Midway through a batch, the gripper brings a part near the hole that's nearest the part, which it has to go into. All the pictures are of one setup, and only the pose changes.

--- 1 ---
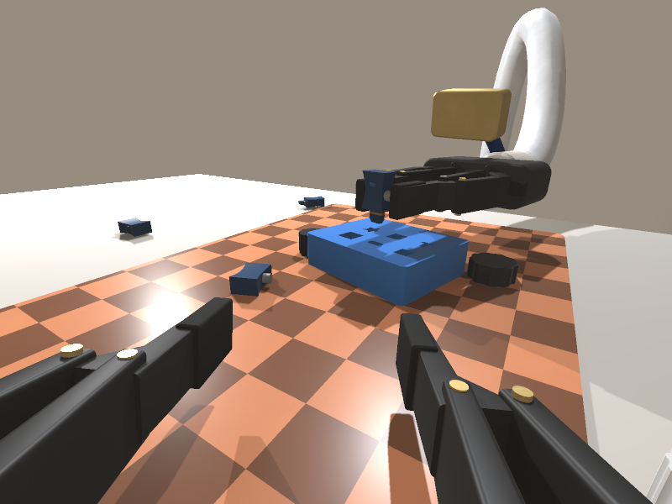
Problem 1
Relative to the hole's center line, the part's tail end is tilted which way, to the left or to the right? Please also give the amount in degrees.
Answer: 0 degrees

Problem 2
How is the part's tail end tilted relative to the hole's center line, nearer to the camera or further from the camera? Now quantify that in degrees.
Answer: 0 degrees
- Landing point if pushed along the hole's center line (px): x=375, y=243

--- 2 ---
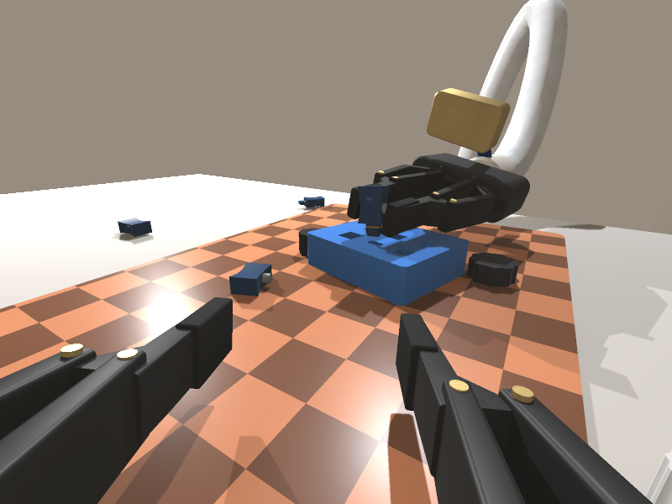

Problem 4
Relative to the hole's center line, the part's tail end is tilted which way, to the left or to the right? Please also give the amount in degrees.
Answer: 3 degrees left

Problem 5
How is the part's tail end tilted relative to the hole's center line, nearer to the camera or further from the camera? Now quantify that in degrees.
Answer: 6 degrees further
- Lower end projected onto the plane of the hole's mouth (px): x=373, y=243

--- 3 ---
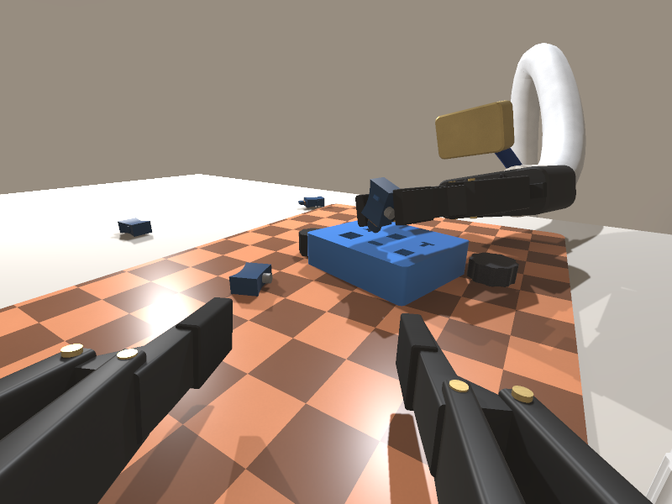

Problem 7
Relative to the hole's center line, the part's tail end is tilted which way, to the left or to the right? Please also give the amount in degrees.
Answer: 12 degrees right

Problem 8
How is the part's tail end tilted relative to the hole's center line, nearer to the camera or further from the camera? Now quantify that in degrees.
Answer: 17 degrees nearer
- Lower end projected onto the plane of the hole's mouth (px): x=372, y=243

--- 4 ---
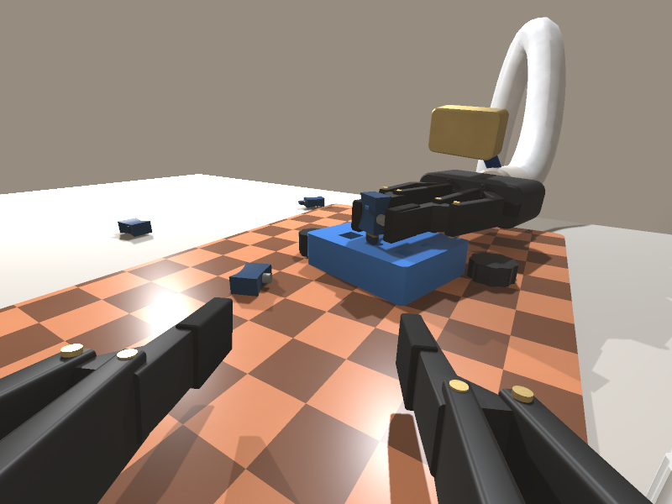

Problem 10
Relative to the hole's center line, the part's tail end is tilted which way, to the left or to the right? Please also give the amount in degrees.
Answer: 2 degrees right

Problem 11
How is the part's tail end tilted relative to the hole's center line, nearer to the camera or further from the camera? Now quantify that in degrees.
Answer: 1 degree nearer
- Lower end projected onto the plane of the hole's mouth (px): x=371, y=243

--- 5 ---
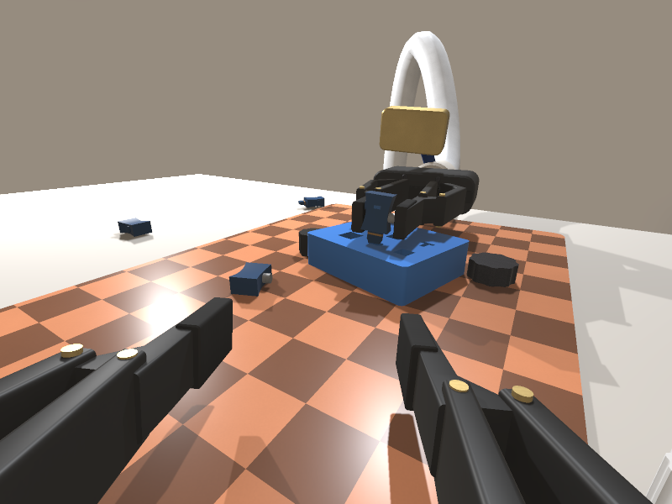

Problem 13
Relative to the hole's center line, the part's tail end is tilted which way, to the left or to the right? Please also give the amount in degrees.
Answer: 5 degrees right

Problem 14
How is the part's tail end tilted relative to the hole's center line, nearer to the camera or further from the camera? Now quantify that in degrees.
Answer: 1 degree further
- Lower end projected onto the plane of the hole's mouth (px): x=374, y=243

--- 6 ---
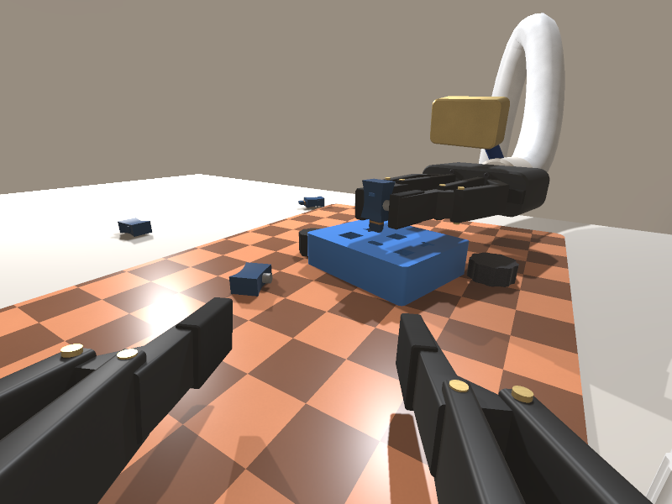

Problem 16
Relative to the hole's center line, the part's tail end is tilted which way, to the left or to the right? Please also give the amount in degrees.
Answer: 0 degrees

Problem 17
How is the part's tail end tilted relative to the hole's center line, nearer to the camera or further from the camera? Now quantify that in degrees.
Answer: 0 degrees
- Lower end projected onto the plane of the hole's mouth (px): x=375, y=243
